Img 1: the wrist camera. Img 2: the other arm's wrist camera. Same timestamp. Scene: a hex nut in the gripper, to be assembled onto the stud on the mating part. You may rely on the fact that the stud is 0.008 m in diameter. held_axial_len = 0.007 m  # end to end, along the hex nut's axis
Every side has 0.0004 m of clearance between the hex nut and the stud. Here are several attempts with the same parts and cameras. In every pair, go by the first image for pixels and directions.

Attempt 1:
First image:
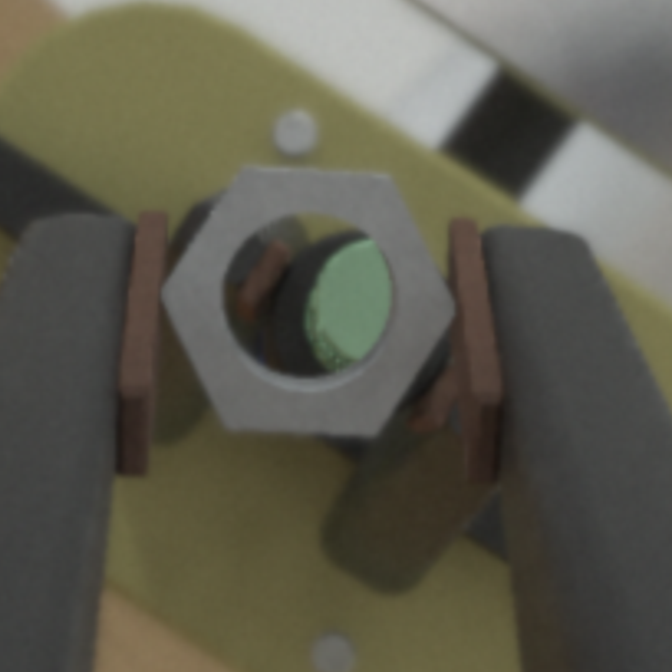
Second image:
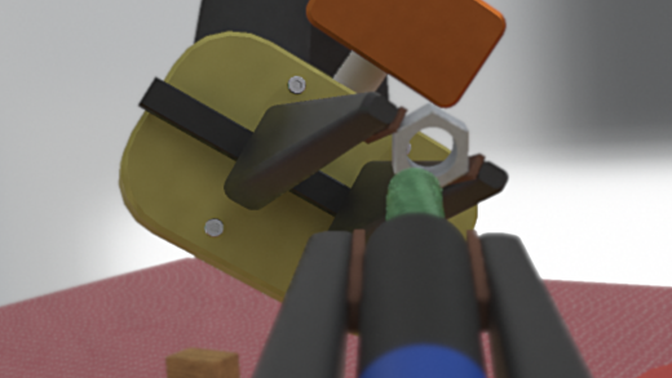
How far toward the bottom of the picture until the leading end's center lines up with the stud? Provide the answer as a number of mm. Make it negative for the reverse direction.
-1
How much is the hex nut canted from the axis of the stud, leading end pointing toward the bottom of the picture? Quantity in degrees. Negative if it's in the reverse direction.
-7
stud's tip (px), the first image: (377, 302)
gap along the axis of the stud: 27 mm

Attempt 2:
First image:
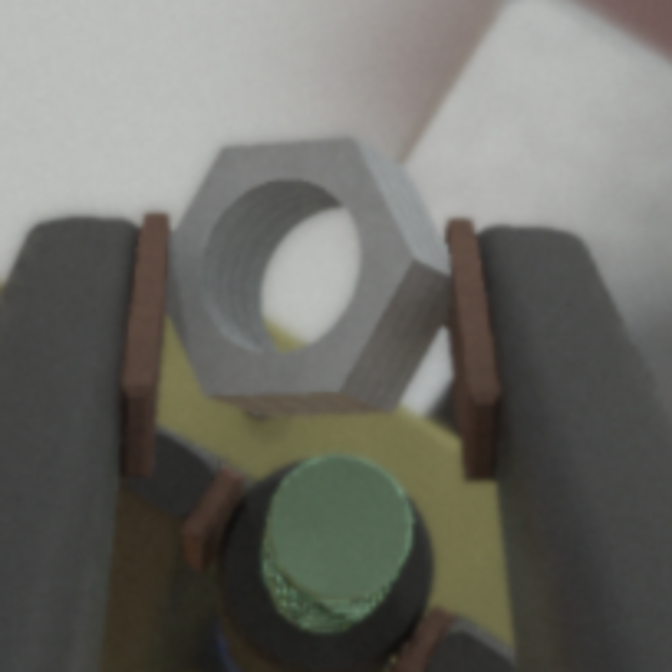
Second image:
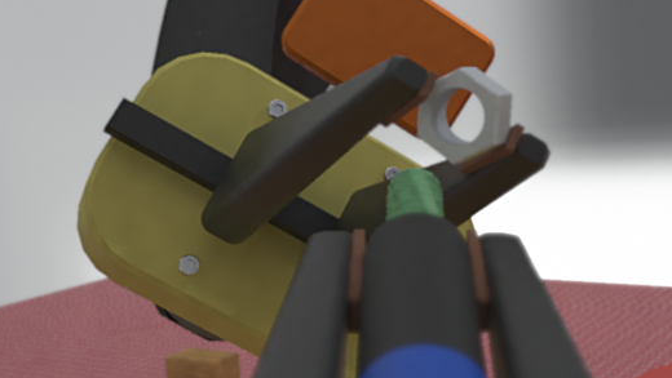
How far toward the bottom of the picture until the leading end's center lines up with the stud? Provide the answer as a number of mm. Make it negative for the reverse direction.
11
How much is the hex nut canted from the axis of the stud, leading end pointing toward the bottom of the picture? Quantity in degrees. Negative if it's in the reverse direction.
1
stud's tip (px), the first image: (340, 526)
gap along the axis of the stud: 8 mm

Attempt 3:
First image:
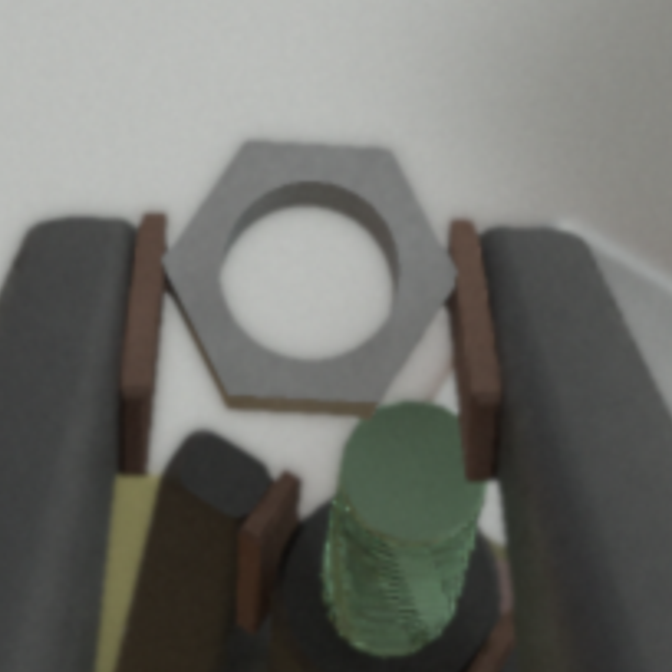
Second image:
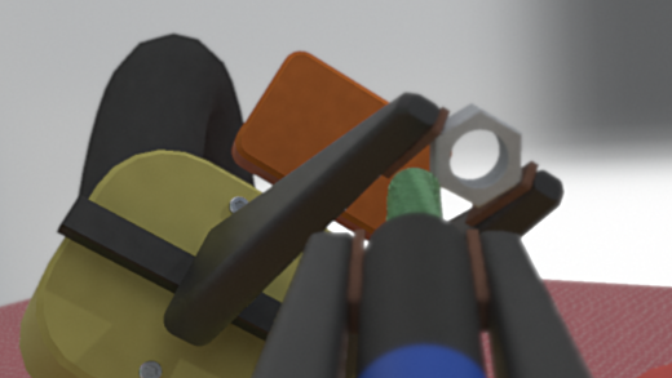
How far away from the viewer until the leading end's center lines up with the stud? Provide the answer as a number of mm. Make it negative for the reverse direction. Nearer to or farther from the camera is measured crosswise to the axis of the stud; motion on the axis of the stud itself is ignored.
-8
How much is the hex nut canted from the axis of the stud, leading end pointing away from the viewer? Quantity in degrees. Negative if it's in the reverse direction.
12
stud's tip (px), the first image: (414, 469)
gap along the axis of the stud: 1 mm
